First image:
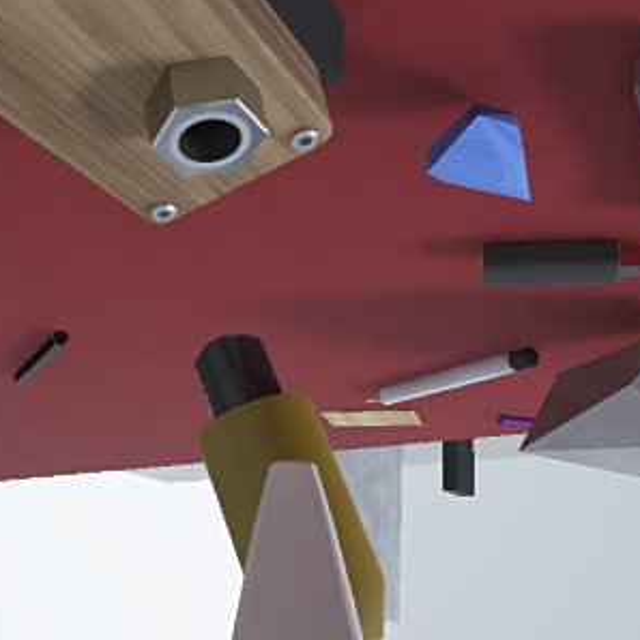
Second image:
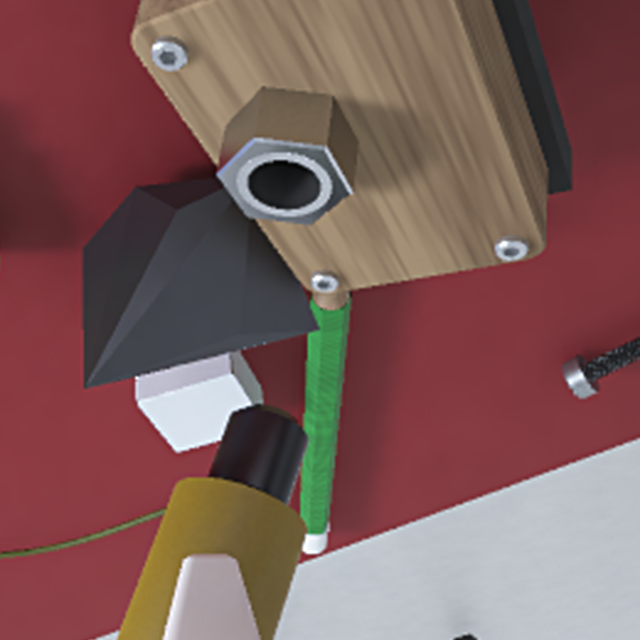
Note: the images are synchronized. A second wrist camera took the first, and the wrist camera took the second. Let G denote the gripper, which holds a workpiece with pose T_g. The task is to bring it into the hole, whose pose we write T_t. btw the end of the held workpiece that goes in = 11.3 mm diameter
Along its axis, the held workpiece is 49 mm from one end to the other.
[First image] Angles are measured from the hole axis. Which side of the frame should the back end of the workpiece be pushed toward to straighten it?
Left
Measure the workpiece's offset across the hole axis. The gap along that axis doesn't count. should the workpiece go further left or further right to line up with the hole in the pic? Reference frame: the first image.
further right
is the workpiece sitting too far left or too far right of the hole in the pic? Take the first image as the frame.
too far left
